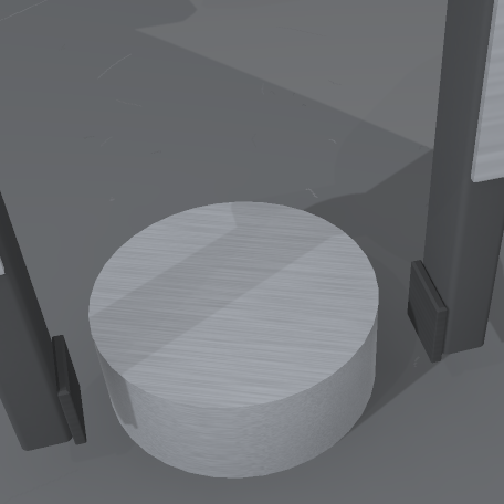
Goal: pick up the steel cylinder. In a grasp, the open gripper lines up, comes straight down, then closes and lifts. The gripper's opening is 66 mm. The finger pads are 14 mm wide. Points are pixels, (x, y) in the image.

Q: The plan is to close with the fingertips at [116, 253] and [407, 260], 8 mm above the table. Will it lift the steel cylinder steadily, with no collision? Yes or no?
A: No
